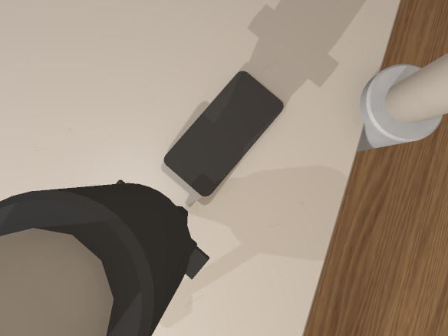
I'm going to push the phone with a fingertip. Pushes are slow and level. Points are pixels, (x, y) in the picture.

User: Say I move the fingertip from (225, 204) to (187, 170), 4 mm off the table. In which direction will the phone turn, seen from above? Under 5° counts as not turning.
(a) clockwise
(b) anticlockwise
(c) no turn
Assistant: a
